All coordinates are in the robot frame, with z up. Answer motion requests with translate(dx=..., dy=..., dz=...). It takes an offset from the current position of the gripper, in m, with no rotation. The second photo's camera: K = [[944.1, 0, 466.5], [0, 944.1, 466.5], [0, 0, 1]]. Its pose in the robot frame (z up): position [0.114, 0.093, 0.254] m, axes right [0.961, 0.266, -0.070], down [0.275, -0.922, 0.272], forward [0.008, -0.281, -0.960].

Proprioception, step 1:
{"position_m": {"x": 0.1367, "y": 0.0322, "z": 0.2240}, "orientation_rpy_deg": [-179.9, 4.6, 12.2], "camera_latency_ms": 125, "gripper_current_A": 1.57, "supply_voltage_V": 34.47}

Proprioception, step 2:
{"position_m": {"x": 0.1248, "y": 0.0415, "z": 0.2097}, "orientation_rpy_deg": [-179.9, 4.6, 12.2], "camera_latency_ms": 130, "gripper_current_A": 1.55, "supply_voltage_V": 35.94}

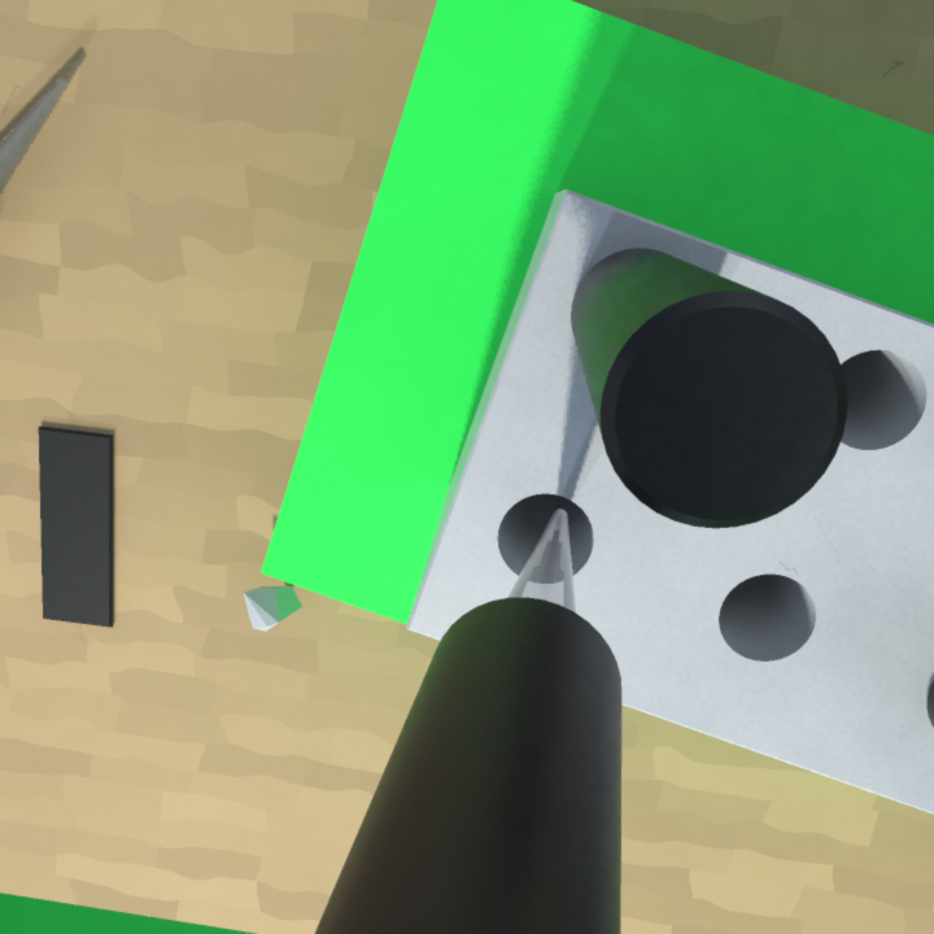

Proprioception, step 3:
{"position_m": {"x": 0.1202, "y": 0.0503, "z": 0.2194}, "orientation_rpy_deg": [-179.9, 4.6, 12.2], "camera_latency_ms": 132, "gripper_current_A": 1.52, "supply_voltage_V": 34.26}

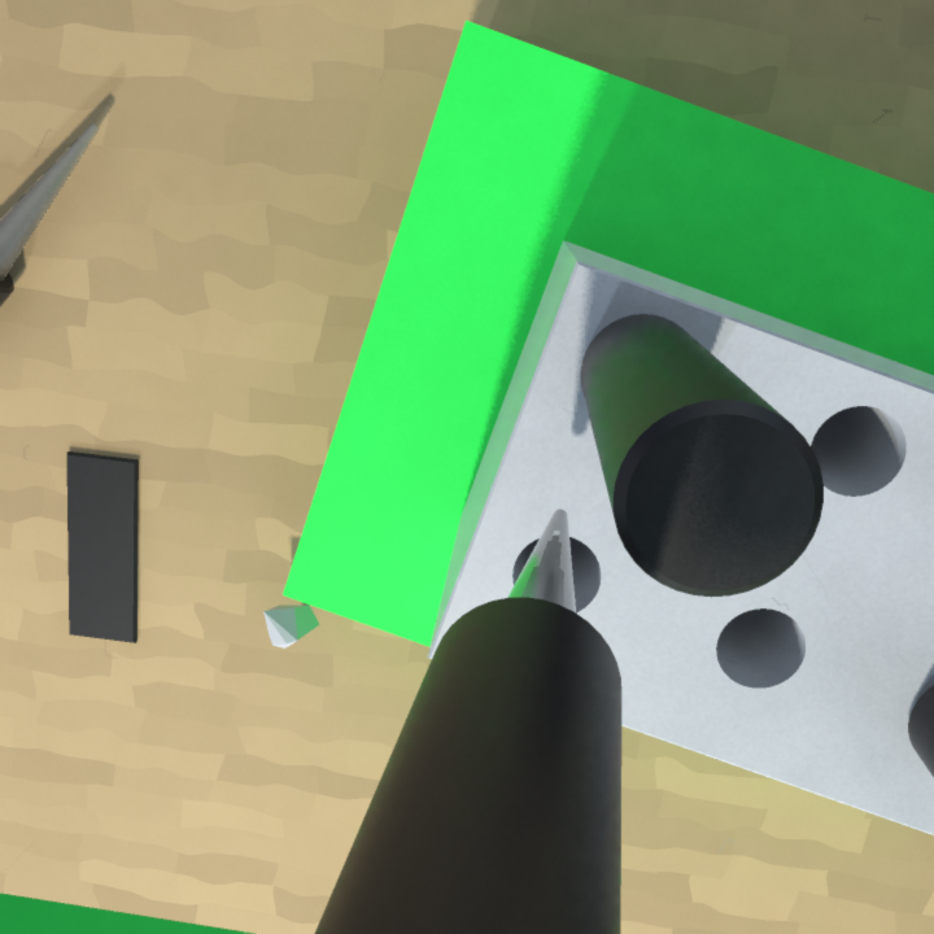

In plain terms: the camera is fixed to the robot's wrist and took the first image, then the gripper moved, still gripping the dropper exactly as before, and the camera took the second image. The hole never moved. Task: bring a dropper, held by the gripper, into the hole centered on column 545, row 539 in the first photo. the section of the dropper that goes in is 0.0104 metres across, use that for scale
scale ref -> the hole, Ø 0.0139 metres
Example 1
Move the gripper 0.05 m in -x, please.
translate(dx=-0.0500, dy=0.0000, dz=0.0000)
